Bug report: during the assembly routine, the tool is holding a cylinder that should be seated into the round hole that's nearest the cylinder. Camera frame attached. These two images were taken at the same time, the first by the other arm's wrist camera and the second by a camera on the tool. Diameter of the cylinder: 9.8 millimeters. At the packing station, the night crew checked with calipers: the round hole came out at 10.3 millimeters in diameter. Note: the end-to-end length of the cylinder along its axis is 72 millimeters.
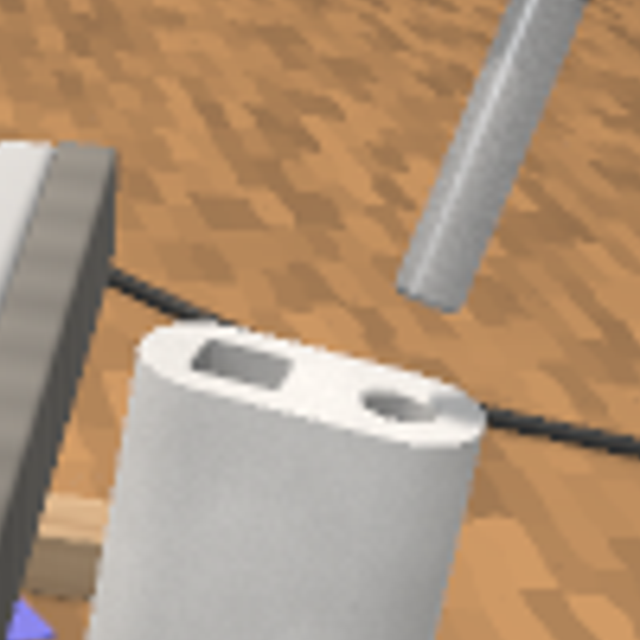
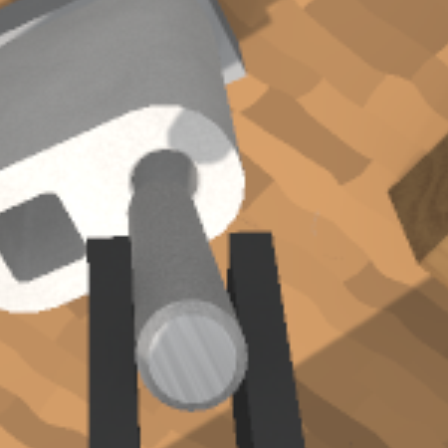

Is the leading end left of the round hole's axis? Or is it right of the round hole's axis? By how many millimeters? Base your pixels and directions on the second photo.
left, 1.0 mm
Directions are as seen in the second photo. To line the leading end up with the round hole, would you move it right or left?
right
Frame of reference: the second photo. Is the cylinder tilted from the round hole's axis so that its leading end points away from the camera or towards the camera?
away
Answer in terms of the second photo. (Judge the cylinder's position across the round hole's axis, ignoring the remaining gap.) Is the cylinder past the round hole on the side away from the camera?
No
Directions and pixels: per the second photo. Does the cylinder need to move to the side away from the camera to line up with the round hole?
Yes
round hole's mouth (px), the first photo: (400, 405)
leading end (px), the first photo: (424, 303)
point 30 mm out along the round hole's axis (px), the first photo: (446, 197)
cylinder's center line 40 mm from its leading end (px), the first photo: (537, 27)
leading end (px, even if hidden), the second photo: (161, 213)
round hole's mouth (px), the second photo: (165, 181)
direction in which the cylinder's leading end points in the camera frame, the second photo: [0.04, 0.02, 1.00]
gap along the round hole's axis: 14.0 mm
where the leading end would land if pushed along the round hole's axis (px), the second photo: (158, 167)
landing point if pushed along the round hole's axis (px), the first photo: (403, 398)
